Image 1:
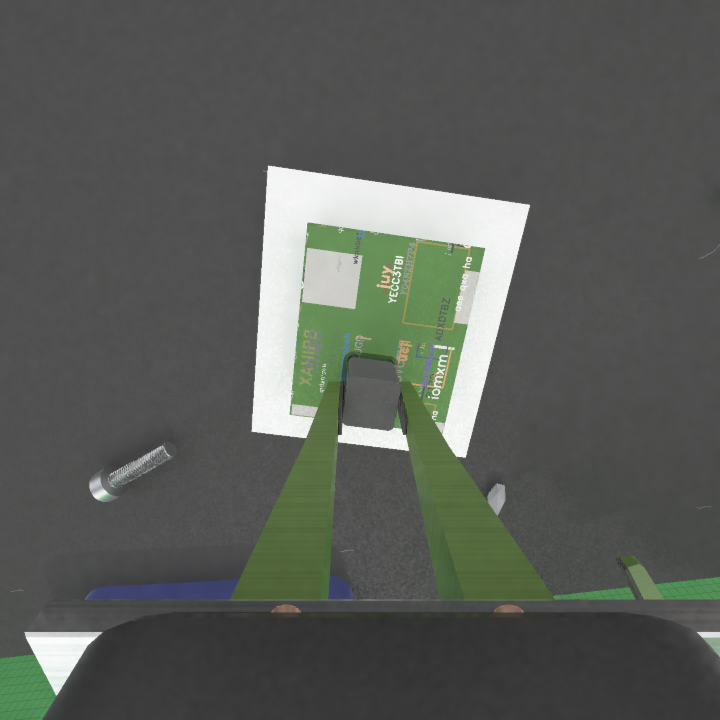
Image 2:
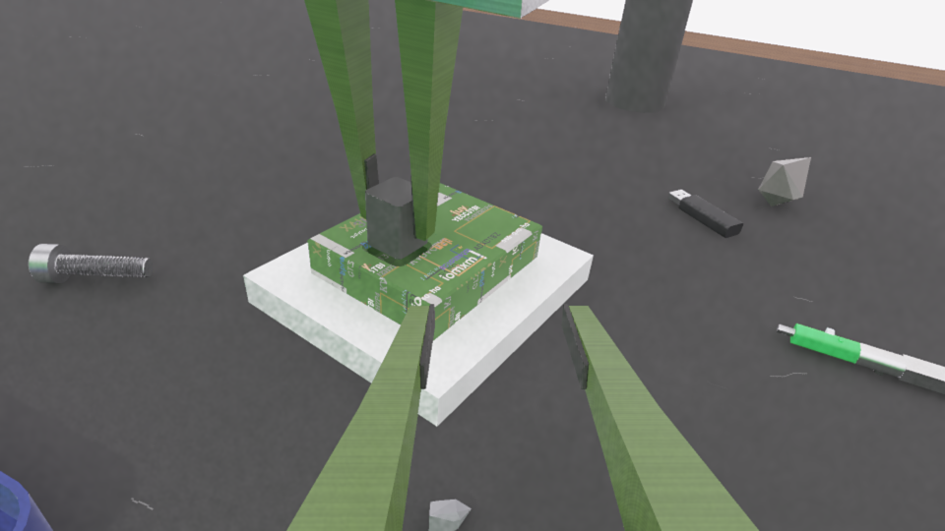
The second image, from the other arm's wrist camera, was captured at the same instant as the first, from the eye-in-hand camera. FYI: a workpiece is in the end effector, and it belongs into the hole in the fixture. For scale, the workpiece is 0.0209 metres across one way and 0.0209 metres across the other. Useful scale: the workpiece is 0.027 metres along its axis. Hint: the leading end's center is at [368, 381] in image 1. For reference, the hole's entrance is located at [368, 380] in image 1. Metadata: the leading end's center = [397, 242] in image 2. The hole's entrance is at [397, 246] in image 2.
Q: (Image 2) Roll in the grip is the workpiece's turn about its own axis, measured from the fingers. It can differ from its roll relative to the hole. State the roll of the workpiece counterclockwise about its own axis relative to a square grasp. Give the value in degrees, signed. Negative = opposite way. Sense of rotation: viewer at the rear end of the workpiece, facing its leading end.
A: -8
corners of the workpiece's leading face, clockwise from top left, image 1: [349, 356], [395, 362], [387, 404], [343, 399]
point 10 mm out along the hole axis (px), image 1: [369, 387]
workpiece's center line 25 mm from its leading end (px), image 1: [370, 402]
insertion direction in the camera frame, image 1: [0.00, -0.29, 0.96]
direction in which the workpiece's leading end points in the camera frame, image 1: [0.00, -0.29, 0.96]
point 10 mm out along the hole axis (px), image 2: [397, 228]
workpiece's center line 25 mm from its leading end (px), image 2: [397, 194]
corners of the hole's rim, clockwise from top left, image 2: [363, 247], [396, 229], [430, 245], [399, 265]
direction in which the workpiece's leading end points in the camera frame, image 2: [-0.07, 0.81, 0.58]
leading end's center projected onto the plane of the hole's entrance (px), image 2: [397, 246]
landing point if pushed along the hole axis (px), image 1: [368, 379]
